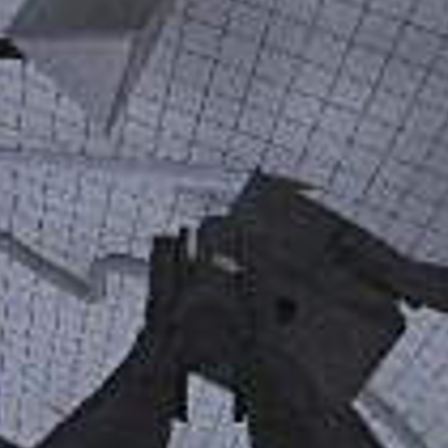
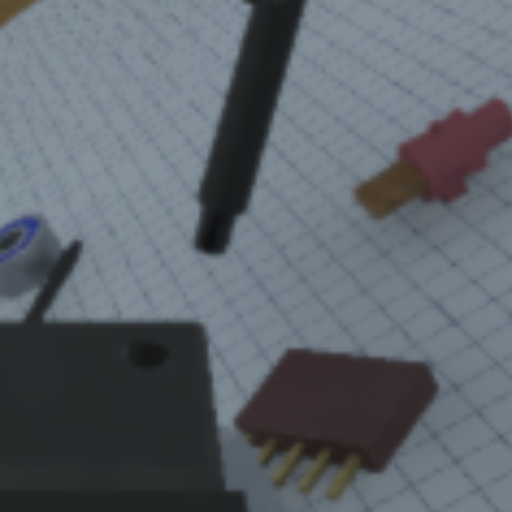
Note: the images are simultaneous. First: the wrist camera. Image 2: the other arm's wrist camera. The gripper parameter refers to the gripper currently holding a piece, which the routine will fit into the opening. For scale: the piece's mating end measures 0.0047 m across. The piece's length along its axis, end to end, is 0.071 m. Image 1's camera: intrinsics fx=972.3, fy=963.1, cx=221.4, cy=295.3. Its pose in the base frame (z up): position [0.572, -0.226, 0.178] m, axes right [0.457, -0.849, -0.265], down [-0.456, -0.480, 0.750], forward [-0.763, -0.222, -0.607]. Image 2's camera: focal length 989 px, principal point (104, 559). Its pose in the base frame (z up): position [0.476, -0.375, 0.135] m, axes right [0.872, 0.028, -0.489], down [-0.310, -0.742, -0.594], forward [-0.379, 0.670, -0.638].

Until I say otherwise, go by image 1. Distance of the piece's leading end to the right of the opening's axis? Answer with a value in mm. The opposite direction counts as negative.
-11.0
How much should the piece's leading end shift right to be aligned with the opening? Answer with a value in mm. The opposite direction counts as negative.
11.0
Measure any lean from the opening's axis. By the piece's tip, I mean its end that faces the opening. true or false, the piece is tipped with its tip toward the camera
false
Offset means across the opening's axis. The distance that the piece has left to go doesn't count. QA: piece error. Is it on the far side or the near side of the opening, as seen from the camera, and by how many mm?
Near side, 17.9 mm
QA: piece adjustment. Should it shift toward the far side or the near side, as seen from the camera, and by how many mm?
Far side, 17.9 mm
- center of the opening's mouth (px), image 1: (283, 311)
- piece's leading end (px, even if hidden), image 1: (215, 230)
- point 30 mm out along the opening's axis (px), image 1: (294, 397)
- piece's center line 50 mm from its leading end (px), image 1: (211, 290)
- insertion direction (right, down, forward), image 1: [0.00, -0.42, 0.91]
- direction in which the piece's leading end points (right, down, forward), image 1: [0.00, -0.21, 0.98]
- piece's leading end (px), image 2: (209, 248)
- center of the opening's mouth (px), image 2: (147, 353)
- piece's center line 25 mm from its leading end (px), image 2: (267, 46)
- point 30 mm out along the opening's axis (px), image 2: (159, 104)
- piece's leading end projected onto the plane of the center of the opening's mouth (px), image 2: (207, 269)
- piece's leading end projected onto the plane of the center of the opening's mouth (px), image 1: (215, 223)
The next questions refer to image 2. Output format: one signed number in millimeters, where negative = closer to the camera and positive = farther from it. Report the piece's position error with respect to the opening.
19.8
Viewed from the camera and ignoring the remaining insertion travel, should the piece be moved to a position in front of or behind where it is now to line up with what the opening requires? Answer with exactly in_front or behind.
in_front
